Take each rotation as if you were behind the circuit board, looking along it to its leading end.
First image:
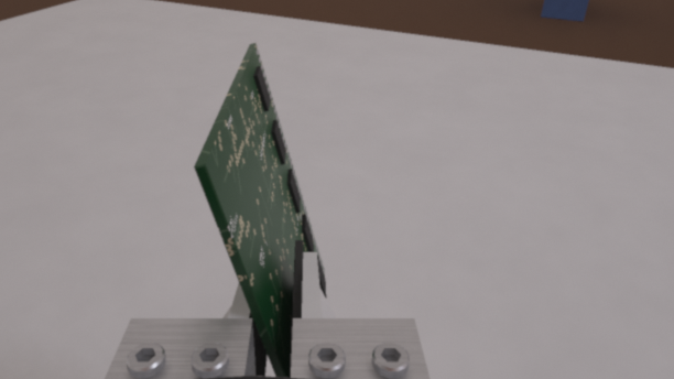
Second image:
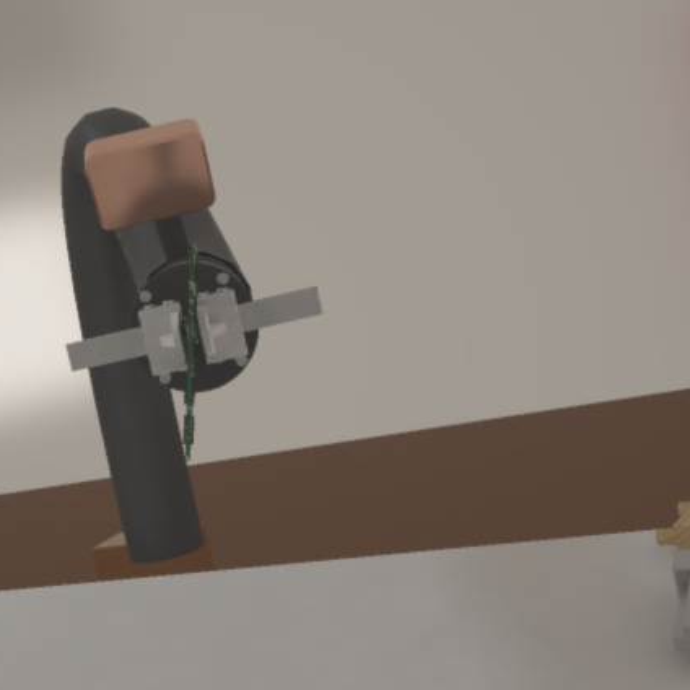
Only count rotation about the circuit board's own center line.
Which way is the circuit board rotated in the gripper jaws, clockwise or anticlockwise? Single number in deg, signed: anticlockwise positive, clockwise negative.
+15
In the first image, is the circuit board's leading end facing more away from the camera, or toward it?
away
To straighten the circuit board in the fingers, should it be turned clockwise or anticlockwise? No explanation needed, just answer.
clockwise
